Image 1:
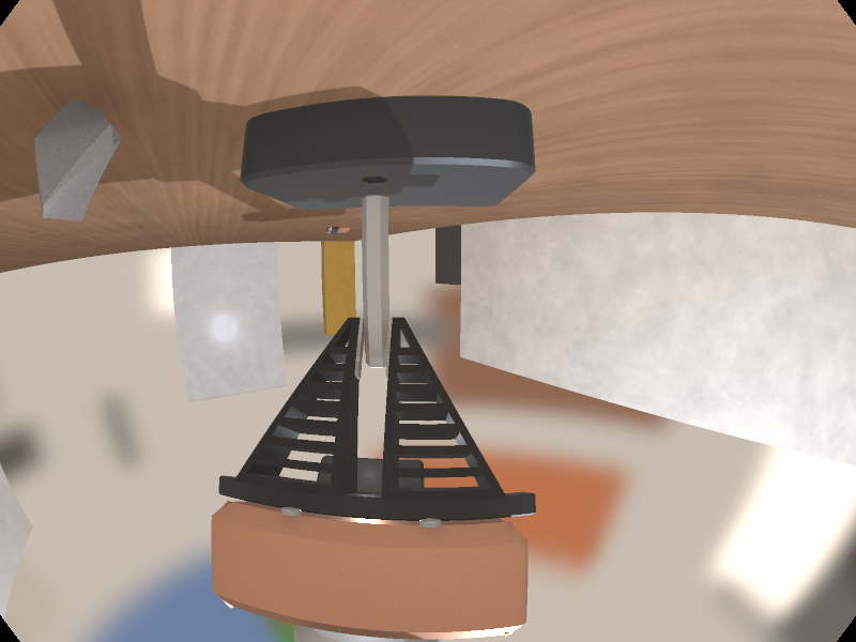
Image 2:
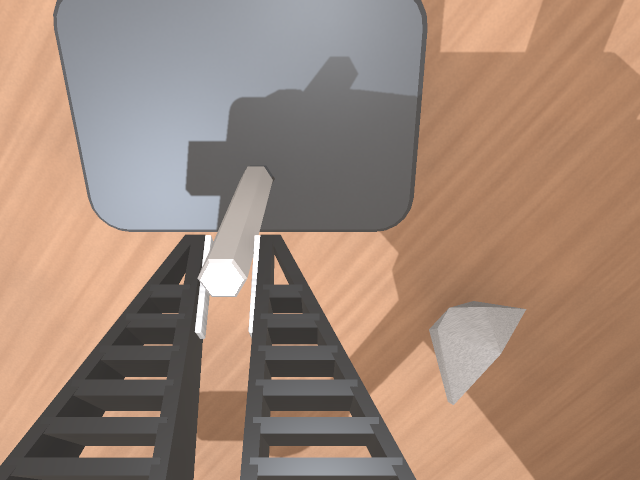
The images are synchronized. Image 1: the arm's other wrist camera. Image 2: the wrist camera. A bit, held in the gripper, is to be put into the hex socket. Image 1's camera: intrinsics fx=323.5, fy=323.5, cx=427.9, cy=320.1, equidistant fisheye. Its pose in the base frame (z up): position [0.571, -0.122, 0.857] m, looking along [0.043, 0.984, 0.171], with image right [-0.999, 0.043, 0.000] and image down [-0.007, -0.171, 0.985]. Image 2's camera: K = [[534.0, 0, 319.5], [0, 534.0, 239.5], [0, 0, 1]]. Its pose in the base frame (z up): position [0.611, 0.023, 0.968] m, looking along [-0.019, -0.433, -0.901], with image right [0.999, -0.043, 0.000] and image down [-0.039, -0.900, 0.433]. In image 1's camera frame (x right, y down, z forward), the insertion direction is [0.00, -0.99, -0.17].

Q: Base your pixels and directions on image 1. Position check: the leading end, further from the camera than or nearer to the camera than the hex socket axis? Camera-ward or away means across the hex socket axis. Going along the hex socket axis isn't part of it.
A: Further

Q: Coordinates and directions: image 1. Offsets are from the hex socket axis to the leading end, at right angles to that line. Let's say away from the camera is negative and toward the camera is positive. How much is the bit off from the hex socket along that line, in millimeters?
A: -2 mm

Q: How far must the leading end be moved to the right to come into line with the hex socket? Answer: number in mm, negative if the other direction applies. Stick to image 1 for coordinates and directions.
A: 0

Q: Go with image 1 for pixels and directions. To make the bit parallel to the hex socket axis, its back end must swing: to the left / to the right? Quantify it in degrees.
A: 0°

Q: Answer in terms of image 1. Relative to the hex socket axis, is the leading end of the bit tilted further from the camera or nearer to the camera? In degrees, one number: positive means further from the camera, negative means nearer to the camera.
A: -1

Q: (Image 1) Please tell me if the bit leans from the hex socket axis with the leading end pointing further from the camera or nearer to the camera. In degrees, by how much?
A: Nearer, 1°
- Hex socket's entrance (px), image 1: (374, 180)
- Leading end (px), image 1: (375, 196)
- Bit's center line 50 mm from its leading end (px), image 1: (377, 352)
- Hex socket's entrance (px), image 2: (258, 178)
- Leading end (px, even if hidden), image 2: (256, 179)
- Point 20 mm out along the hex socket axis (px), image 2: (250, 206)
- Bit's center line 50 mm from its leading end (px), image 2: (225, 268)
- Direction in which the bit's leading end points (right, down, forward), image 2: [0.00, -0.42, 0.91]
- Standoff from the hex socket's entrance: 5 mm
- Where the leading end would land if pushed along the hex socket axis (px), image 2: (258, 173)
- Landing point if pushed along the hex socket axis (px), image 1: (375, 181)
